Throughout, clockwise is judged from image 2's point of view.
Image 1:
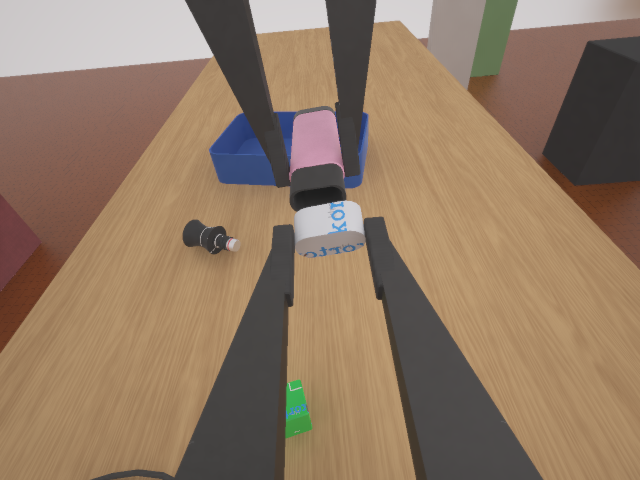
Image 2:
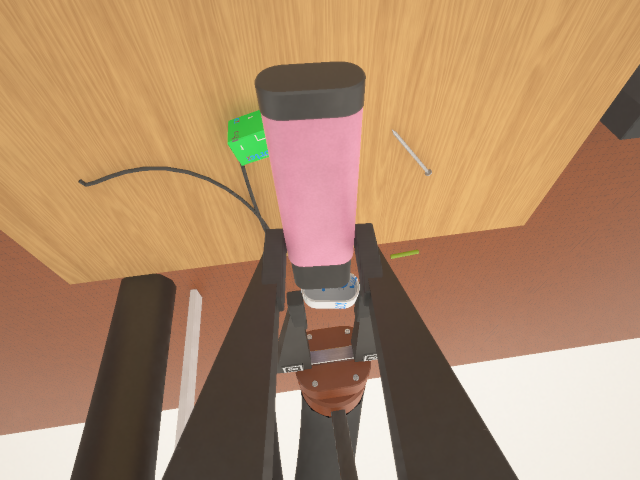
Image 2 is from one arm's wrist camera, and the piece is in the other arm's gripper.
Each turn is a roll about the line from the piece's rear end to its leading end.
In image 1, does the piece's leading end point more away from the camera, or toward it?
away
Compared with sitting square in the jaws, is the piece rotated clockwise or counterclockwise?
clockwise
